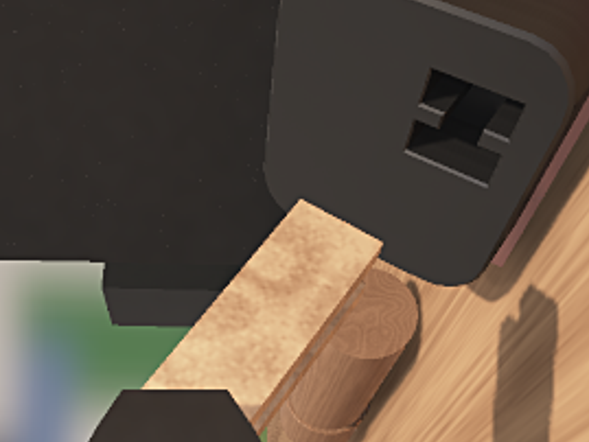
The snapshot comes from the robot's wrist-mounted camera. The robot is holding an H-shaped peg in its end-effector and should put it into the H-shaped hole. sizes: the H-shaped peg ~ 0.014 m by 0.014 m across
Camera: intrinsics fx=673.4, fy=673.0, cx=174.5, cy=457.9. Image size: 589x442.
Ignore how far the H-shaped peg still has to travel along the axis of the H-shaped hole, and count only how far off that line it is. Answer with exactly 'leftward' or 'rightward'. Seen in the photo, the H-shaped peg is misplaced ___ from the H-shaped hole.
leftward
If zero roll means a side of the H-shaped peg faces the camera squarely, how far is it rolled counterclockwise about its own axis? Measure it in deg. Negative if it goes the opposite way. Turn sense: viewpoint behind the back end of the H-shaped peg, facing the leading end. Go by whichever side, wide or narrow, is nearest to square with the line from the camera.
14
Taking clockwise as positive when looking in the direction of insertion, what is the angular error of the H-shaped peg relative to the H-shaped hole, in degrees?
3°
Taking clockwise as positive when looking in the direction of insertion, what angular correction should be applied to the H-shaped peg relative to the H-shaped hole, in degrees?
-3°
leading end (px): (333, 249)
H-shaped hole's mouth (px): (460, 130)
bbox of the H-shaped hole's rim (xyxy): [407, 71, 520, 184]
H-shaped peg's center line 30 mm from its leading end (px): (225, 387)
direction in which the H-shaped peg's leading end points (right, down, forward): [0.58, -0.75, 0.32]
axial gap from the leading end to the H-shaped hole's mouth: 34.1 mm
